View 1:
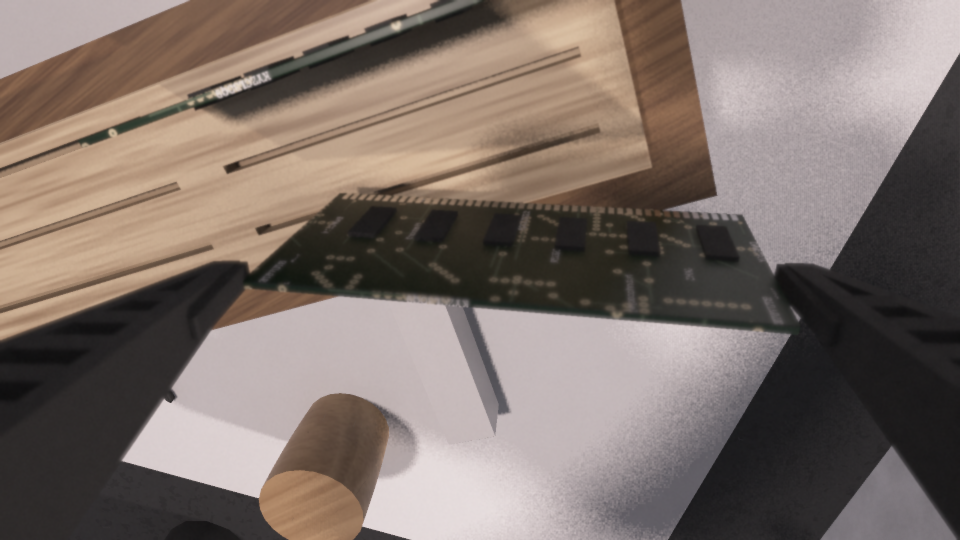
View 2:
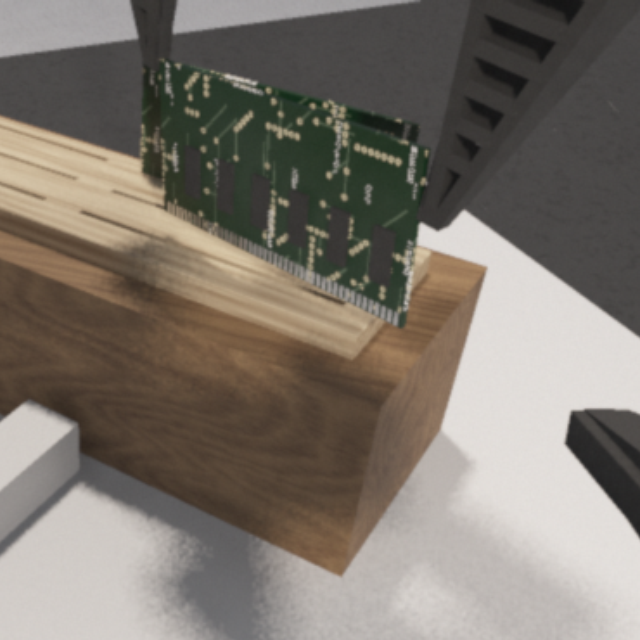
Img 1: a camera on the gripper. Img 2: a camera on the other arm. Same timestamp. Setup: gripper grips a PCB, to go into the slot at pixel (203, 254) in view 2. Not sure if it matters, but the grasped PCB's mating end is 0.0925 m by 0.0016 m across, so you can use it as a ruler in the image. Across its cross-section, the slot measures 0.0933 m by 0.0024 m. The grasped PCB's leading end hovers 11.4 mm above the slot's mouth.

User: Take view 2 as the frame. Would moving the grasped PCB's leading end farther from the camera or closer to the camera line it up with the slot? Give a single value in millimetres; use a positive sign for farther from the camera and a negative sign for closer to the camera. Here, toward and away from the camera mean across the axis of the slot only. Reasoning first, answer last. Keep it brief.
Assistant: View 2: leading end at (271, 263), slot at (203, 254)
View 1: leading end at (530, 206), slot at (416, 183)
Let g be the gap along the axis, d the offset away from view 2's camera, and s the offset to the right in view 2
s ≈ 19.7 mm
In view 2 it looks -1.3 mm out along the axis: 0.86 g + 0.51 d - 0.02 s = -1.3
In view 1 it looks 24.8 mm across the axis (right is positive): -0.98 d + 0.21 s = 24.8
Solving: g = 11.5 mm, d = -21.1 mm
Final answer: 21.1
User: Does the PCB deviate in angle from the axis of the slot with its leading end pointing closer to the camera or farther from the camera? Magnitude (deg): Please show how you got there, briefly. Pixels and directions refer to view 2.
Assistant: Leading end at (271, 263)
30 mm back along its center line: (275, 159)
If it were straight, that would be at (283, 162)
The difference has a component of 2.3 px farther from the camera
At about 1.7 px/mm, that's 2.3 / 1.7 = 1.4 mm
Its back end leans asin(1.4 / 30) = 3° that way, so its leading end points closer to the camera
Final answer: 3 degrees closer
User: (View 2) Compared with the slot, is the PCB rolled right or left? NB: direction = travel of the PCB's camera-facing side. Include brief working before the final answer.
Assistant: Across its leading end, its midline runs from (170, 213) to (395, 324)
Matched to the slot, that would run from (140, 229) to (424, 302)
So it's rolled about 18° left
Final answer: left
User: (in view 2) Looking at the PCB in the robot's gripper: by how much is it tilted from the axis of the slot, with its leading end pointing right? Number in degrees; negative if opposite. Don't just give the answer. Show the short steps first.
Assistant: Leading end at (271, 263)
30 mm back along its center line: (275, 159)
If it were straight, that would be at (283, 162)
The difference has a component of 8.1 px left
At about 3.9 px/mm, that's 8.1 / 3.9 = 2.1 mm
Its back end leans asin(2.1 / 30) = 4° that way, so its leading end points right
Final answer: 4
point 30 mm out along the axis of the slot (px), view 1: (388, 228)
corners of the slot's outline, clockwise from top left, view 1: (259, 226), (591, 125), (593, 134), (263, 234)
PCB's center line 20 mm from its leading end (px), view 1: (519, 241)
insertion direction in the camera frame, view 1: [0.10, -0.44, 0.89]
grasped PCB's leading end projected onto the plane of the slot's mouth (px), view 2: (267, 297)
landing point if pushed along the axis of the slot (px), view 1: (531, 190)
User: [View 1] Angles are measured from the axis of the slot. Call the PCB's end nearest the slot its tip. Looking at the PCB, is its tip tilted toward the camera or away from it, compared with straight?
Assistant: toward
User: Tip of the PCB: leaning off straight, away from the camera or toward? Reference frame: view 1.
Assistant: Toward
